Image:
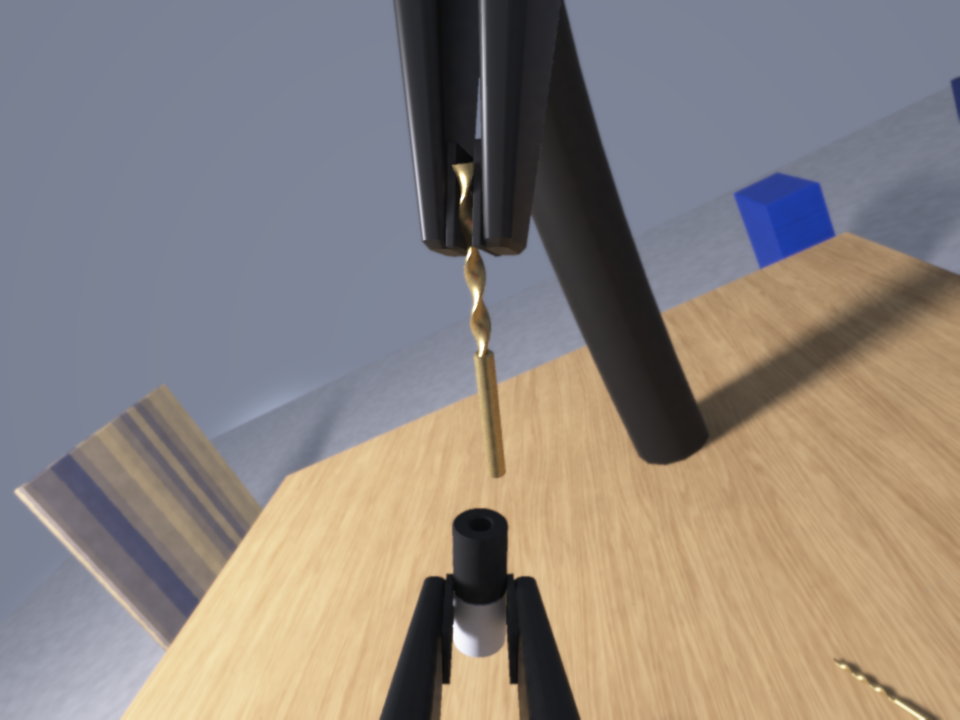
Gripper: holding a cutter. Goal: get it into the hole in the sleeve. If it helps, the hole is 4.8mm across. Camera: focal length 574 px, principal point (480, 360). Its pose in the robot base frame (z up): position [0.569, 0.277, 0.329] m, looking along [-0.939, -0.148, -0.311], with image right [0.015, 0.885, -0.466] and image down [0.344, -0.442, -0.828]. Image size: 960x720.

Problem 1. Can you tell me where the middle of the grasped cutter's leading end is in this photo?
(496, 473)
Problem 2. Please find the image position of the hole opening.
(480, 523)
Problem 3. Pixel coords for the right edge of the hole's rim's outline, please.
(491, 523)
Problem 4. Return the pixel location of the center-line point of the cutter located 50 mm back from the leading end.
(469, 225)
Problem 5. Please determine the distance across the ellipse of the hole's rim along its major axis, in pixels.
23 px
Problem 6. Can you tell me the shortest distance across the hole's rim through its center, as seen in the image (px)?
14 px
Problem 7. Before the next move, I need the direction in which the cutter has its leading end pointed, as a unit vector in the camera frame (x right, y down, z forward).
[0.10, 0.91, 0.41]
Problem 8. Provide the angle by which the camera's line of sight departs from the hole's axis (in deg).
54°
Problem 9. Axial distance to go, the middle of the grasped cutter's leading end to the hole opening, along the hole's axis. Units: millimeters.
11.6 mm
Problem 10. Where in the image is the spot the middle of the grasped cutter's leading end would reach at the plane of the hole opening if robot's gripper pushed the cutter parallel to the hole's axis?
(496, 522)
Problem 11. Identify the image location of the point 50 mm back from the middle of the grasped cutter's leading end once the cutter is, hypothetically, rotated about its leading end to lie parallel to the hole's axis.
(500, 220)
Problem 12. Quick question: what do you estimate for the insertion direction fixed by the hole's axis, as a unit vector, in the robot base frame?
[0.00, -0.47, -0.88]
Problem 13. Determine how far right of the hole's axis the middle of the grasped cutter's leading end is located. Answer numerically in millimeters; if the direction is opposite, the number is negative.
3.3
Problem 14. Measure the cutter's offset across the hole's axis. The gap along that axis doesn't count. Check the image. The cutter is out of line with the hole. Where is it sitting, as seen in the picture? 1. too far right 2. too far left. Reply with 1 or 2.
1
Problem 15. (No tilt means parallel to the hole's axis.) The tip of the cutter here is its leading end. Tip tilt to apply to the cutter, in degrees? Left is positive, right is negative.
+6°
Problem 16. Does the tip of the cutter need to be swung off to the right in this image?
No.
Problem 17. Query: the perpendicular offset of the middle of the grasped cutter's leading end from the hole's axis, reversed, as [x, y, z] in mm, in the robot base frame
[0.3, -3.0, 1.6]
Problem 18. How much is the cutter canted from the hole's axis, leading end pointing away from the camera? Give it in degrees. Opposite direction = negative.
4
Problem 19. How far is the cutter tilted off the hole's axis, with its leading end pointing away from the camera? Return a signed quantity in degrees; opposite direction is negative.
4
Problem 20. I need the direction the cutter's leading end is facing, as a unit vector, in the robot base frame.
[-0.07, -0.37, -0.93]
